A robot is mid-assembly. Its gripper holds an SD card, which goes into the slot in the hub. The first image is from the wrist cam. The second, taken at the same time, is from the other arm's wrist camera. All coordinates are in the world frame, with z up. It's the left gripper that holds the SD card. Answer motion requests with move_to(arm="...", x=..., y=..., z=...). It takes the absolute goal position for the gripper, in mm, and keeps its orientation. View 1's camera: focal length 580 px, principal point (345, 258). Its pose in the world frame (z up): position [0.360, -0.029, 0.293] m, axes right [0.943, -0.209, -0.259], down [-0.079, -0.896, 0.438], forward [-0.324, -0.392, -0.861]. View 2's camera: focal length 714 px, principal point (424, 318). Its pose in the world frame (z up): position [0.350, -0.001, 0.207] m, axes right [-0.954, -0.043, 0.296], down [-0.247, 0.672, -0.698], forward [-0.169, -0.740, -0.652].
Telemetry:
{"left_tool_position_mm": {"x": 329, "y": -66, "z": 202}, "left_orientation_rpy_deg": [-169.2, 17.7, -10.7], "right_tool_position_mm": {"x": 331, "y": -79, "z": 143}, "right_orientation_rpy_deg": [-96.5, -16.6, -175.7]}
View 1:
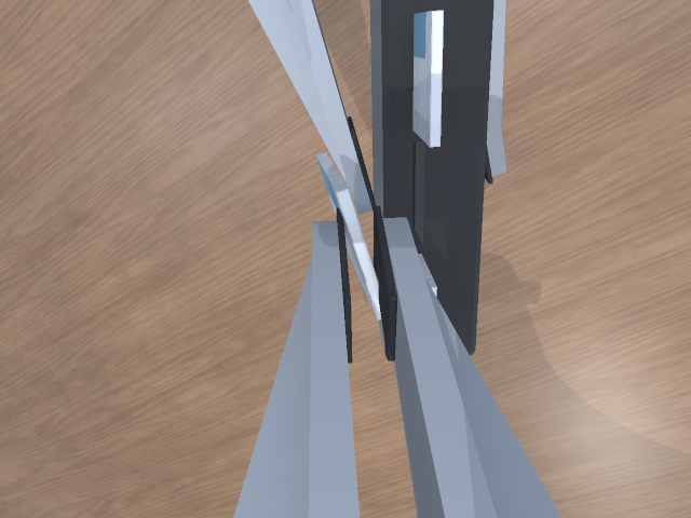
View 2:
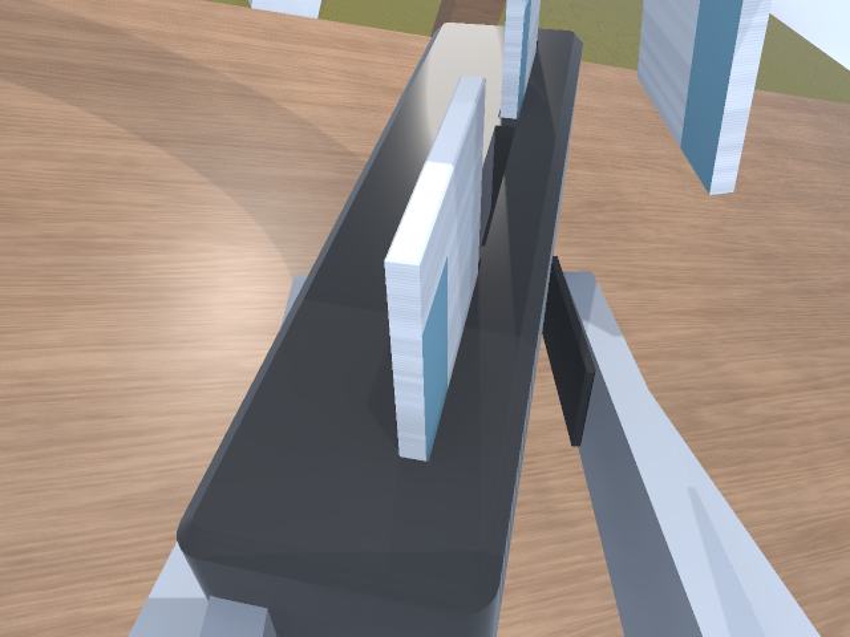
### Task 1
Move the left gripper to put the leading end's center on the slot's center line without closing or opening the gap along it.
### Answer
move_to(arm="left", x=346, y=-70, z=196)
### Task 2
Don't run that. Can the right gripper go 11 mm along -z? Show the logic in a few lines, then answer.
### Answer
Now at {"x": 331, "y": -79, "z": 143}
Move by {"x": 0, "y": 0, "z": -11}
x: 331 + 0 = 331
y: -79 + 0 = -79
z: 143 - 11 = 132
=> move_to(arm="right", x=331, y=-79, z=132)
